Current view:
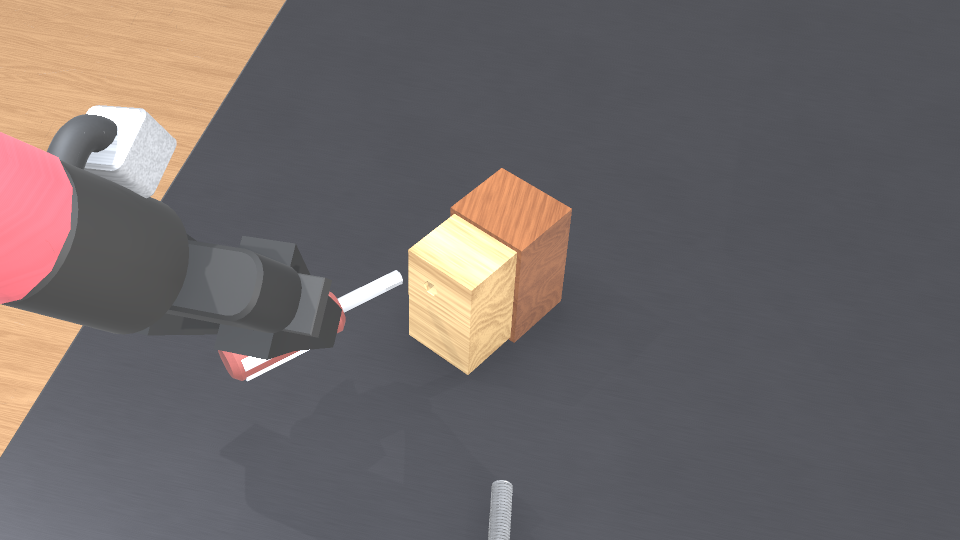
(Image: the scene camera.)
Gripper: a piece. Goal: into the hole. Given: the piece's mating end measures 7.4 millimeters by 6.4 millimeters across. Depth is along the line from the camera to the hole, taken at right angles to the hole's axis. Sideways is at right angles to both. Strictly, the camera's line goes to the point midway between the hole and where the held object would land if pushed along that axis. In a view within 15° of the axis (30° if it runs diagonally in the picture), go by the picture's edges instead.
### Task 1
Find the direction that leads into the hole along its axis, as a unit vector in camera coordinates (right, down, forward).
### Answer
[0.65, -0.54, 0.54]
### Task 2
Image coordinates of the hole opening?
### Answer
(430, 288)
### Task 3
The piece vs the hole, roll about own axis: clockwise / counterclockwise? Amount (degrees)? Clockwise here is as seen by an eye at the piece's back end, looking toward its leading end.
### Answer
Hard to tell from this view: probably between 9 deg clockwise and 22 deg counterclockwise. A closer look or another angle would help.
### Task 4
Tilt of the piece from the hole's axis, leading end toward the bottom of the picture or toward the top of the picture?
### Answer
down
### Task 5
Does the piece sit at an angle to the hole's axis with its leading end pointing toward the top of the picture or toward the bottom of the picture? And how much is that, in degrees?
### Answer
12 deg down
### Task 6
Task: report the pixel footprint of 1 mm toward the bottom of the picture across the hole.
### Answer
2.1
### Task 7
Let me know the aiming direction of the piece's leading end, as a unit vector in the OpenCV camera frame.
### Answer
[0.84, -0.42, 0.35]
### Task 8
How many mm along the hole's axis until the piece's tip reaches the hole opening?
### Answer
7.1 mm
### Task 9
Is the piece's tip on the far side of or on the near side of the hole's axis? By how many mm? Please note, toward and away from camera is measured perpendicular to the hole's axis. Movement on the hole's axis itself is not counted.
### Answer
3.5 mm to the far side
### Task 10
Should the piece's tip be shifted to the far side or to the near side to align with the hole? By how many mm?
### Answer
3.5 mm to the near side
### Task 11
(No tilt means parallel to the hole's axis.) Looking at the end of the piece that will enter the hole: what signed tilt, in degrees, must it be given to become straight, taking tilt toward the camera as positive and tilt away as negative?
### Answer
-12°
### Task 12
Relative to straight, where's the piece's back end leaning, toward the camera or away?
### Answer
It's leaning away from the camera.
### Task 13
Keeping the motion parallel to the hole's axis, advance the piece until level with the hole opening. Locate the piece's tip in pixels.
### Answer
(409, 268)
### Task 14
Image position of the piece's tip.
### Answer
(400, 276)
